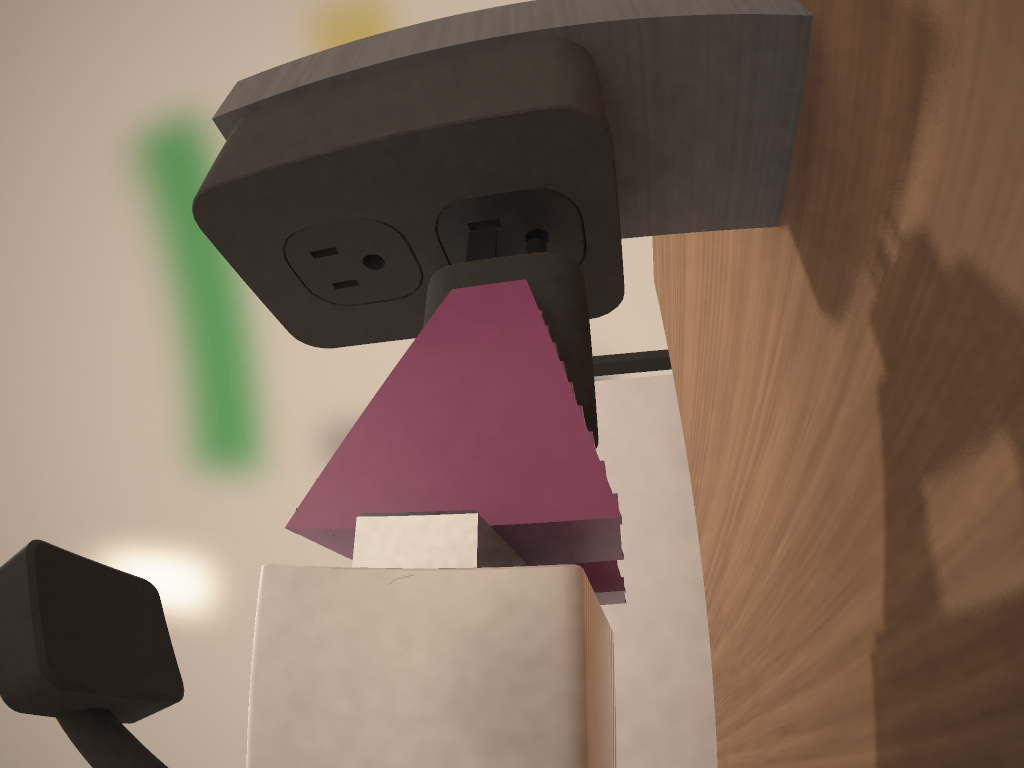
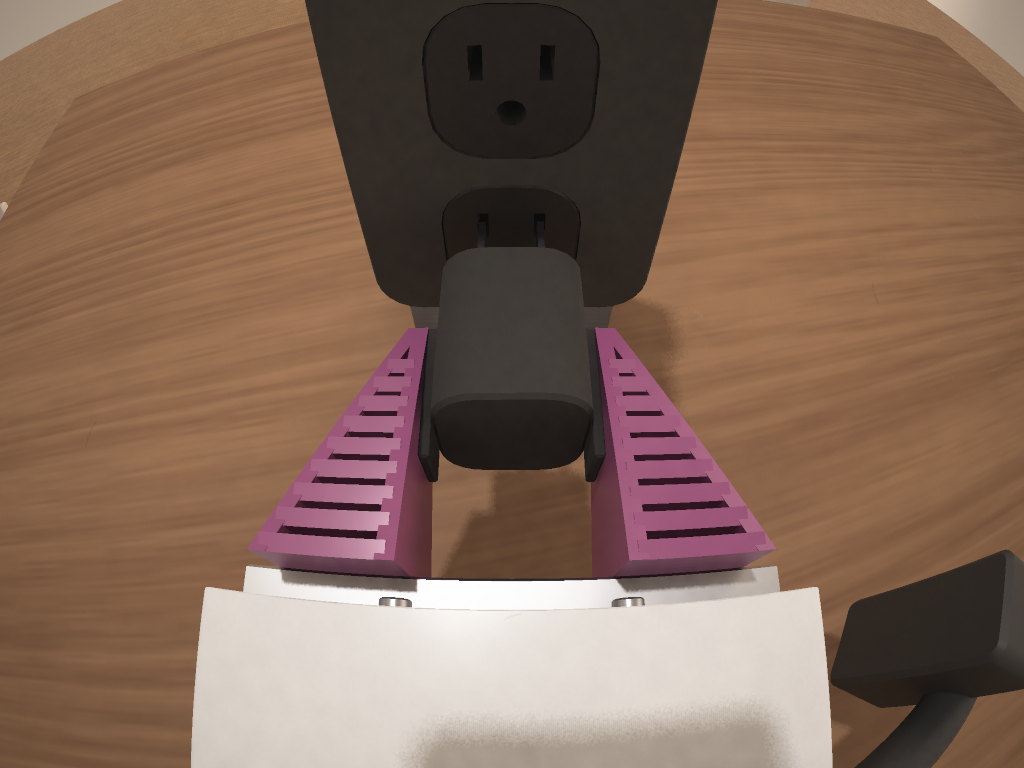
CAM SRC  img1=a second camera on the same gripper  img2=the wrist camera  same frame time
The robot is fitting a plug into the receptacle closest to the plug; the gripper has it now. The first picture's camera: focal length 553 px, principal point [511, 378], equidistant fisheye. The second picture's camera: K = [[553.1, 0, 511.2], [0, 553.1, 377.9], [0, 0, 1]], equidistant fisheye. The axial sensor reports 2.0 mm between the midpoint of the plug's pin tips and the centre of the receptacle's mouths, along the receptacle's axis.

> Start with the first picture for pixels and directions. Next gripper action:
It's lined up and straight, so slide it straight in.
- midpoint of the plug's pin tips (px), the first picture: [511, 247]
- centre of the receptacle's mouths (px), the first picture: [512, 241]
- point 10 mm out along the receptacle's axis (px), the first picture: [511, 273]
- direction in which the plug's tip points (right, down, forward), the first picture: [0.01, -0.86, 0.50]
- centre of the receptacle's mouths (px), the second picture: [511, 241]
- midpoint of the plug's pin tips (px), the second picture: [511, 246]
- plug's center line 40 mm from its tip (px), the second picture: [511, 400]
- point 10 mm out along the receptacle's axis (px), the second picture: [511, 273]
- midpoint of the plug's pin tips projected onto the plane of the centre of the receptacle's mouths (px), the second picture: [511, 240]
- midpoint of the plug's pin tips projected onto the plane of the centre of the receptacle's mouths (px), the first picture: [511, 241]
